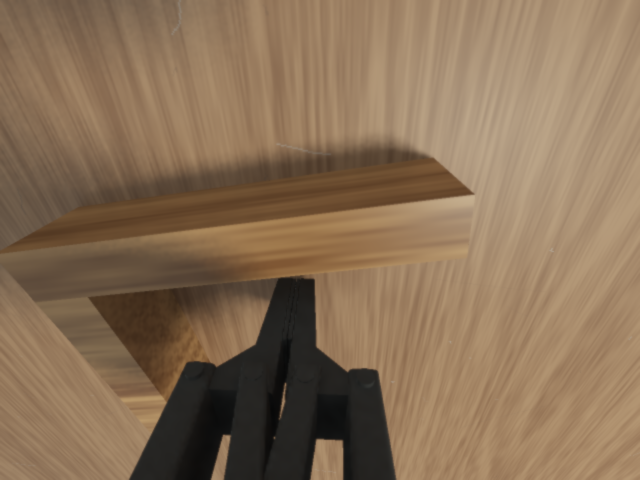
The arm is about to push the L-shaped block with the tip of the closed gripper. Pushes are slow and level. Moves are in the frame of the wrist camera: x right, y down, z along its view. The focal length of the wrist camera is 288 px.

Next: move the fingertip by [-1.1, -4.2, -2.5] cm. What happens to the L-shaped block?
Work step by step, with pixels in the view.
The push goes from [297, 300] to [255, 182].
In the view, it goes mostly up.
The center of mass is at [197, 285]. Projected to the push's height, it's at [204, 274].
The push's line passes right of the center of mass.
Pushing up, right of the center of mass, turns it counterclockwise.
Answer: It slides, and turns counterclockwise by about 20° (seen from above).

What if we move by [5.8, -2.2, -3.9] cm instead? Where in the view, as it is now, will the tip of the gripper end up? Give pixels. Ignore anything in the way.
[505, 246]

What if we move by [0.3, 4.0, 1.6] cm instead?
[306, 382]

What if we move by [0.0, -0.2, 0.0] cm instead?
[297, 296]

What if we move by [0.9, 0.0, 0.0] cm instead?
[319, 300]
